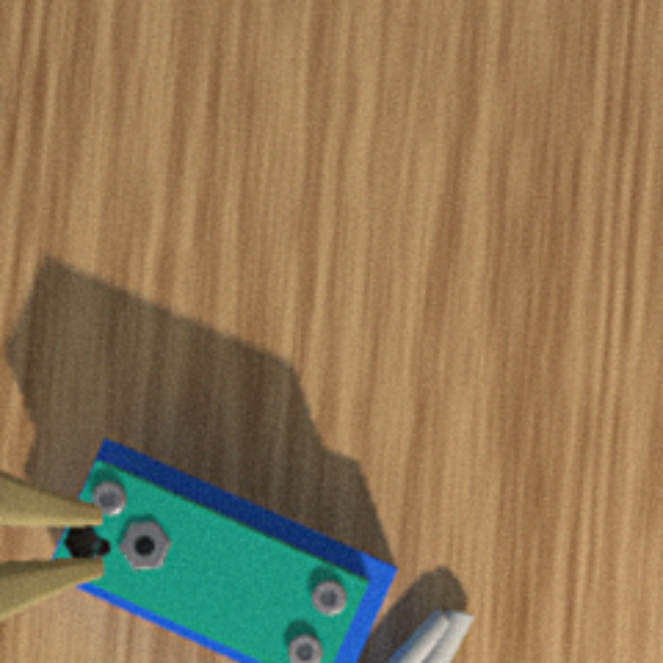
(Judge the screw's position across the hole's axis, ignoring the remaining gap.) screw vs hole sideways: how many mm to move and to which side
1.0 mm, right

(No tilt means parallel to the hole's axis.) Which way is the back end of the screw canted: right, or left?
It's canted right.

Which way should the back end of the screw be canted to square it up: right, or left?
It should be canted left.

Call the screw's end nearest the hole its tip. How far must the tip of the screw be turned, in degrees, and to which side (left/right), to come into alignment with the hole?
3 degrees, right

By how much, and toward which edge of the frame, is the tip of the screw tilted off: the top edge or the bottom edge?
4° toward the bottom edge

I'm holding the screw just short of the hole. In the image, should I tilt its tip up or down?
Up
